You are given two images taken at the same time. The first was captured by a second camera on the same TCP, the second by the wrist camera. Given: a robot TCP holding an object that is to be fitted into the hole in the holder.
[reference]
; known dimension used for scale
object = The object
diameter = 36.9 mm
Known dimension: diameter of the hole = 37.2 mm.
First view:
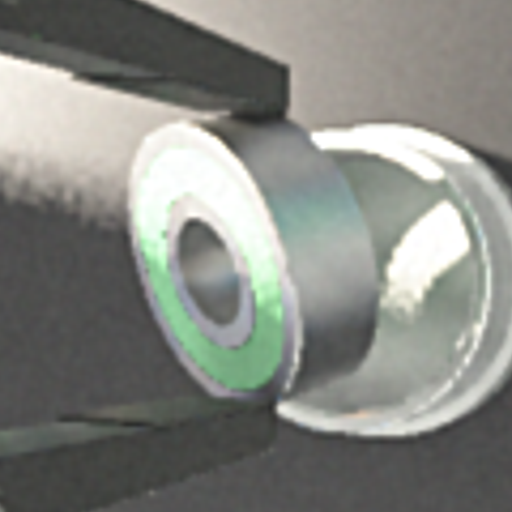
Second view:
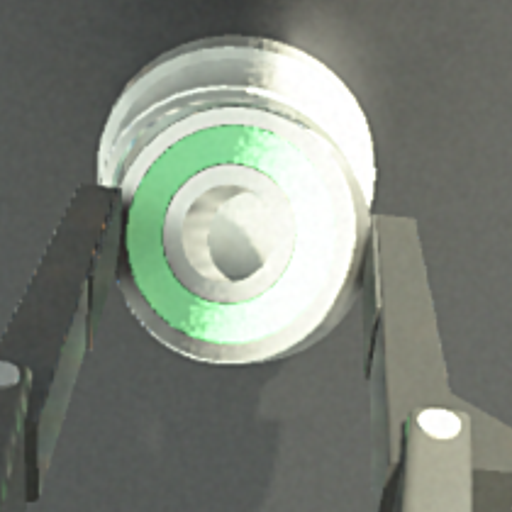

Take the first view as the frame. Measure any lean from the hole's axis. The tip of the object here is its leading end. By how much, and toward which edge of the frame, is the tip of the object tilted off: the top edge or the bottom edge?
16.6° toward the top edge

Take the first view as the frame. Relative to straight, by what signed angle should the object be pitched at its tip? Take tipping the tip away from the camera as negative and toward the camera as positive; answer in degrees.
-31.2°

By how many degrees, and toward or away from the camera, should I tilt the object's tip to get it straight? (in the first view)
31.2 degrees, away from the camera.

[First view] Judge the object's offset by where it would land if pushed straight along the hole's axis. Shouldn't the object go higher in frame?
No

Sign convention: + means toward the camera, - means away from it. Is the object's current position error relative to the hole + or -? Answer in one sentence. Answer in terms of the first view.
The error is -.

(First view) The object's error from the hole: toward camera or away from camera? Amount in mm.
Away from camera, 1.9 mm.
